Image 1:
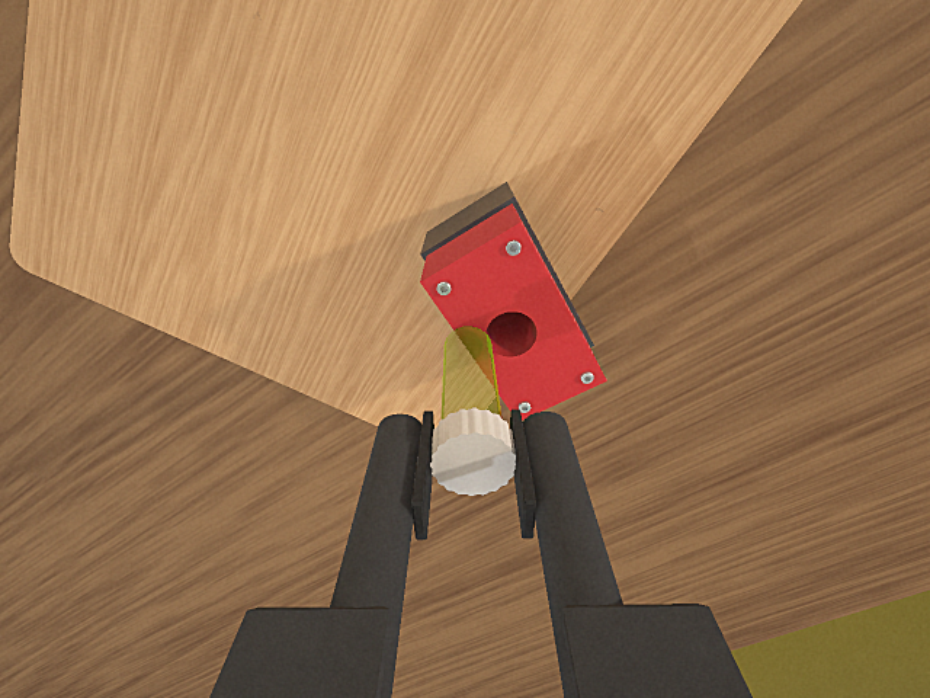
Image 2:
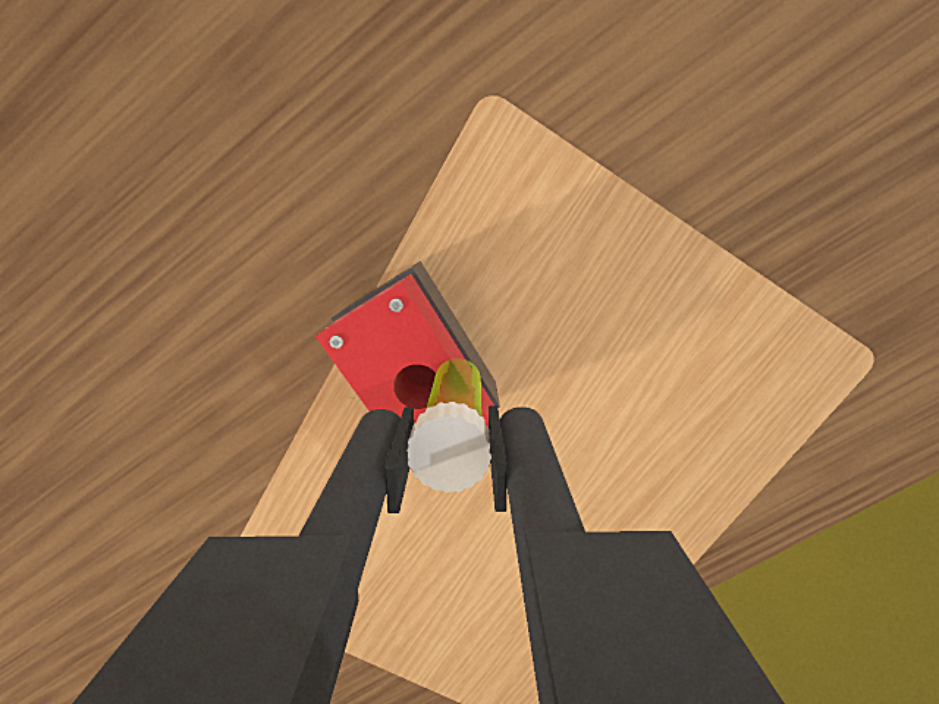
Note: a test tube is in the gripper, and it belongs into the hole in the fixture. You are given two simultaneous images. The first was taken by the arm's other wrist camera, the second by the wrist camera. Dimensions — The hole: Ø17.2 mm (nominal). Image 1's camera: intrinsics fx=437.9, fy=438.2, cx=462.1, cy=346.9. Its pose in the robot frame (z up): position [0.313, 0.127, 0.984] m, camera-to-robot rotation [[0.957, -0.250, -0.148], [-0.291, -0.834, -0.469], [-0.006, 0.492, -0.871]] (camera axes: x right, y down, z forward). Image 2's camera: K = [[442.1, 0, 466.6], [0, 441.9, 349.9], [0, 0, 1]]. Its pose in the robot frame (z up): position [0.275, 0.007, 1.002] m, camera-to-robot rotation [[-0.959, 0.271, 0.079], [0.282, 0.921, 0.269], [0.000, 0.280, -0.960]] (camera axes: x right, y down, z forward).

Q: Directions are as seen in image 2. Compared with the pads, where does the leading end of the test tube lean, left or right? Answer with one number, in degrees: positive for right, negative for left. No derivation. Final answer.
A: 1.1

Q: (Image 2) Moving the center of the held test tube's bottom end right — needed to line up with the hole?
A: no

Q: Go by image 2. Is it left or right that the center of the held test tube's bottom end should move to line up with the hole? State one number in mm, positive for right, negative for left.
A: -13.7

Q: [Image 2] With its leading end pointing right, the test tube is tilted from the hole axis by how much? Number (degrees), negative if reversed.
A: 1.3

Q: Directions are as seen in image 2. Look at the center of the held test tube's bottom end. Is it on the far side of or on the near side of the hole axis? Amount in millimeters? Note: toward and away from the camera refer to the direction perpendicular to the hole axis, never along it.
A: near side, 6.1 mm

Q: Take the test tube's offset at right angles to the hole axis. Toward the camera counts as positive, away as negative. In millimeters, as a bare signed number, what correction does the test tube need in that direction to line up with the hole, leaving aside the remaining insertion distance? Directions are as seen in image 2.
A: -6.1
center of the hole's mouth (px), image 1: (511, 334)
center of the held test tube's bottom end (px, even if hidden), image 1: (467, 345)
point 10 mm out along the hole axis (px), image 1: (514, 349)
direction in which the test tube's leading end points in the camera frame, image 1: [-0.01, -0.51, 0.86]
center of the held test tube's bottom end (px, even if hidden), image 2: (458, 379)
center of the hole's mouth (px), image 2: (417, 387)
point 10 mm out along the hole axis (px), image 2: (414, 397)
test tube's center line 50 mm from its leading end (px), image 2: (449, 445)
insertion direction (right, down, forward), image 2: [0.00, -0.28, 0.96]
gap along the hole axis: 1.3 mm
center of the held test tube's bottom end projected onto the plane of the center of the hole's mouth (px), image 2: (458, 378)
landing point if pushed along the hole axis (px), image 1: (467, 344)

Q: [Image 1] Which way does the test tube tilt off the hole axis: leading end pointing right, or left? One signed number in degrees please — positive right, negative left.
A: -1.0
